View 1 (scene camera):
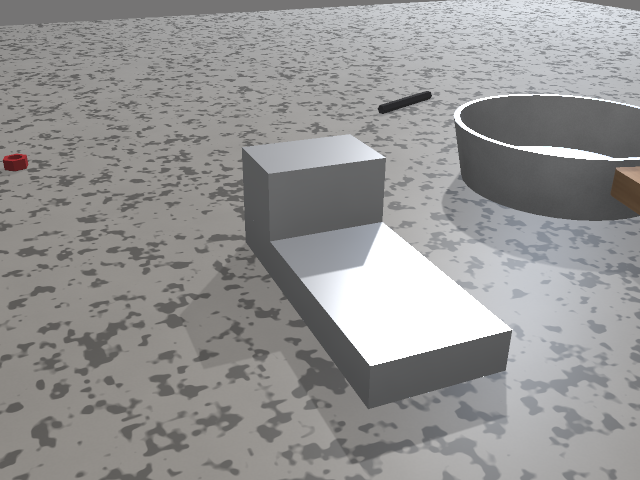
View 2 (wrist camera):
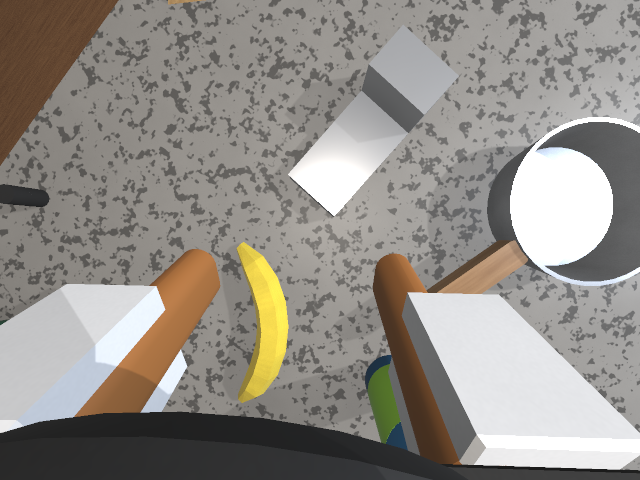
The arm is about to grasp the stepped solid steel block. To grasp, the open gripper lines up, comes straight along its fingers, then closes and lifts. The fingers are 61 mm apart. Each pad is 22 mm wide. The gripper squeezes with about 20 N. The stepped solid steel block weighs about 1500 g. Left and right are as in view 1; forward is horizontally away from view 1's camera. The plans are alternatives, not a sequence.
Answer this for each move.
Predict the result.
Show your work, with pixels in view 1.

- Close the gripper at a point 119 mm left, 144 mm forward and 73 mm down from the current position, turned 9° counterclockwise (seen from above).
Open fingertips: [221, 138] and [273, 103]
Their height above the table: 59 mm
Way in: clear.
Between the pads: nothing. They close 6 mm short of it.
Answer: The fingers miss it, and close on air.

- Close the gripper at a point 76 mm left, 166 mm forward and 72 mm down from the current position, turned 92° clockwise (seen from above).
Open fingertips: [287, 98] and [396, 114]
Their height above the table: 60 mm
Way in: clear.
Between the pads: nothing. They close 16 mm to the side of it.
Answer: The fingers miss it, and close on air.
